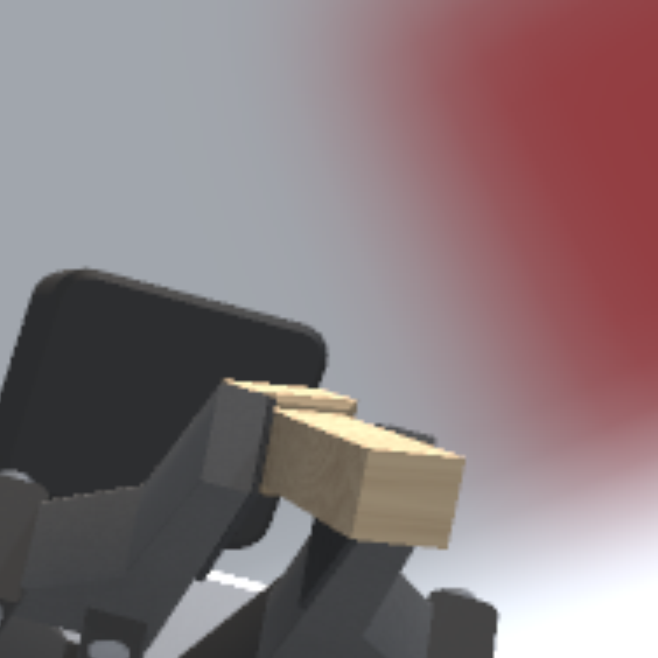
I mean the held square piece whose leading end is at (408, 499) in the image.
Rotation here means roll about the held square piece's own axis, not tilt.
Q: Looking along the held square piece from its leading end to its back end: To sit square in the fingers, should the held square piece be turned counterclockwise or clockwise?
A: clockwise
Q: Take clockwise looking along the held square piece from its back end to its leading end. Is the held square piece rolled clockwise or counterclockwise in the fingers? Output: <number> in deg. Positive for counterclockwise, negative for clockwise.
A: -9
